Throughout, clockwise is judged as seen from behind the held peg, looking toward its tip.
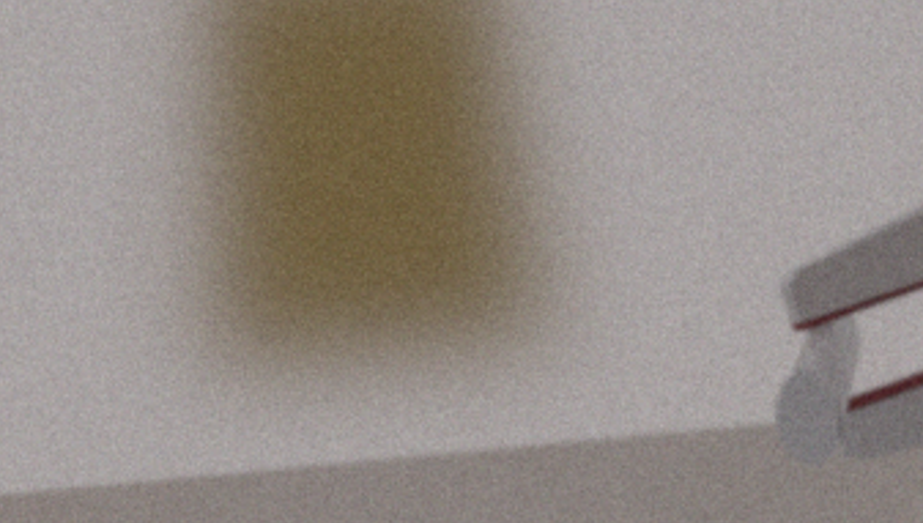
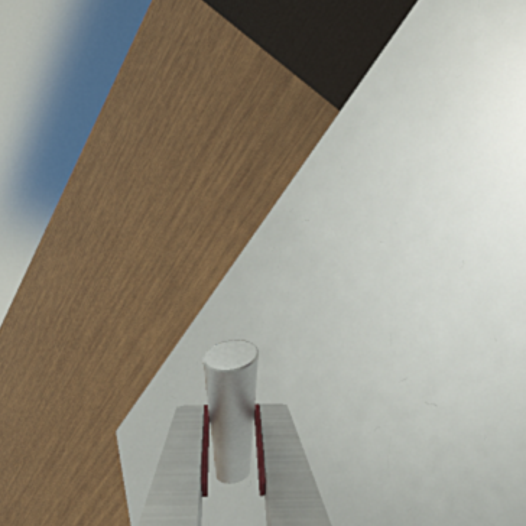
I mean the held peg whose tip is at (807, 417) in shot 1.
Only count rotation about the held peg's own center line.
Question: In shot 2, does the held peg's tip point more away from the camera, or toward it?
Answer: away

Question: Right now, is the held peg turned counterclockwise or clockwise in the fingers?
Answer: counterclockwise
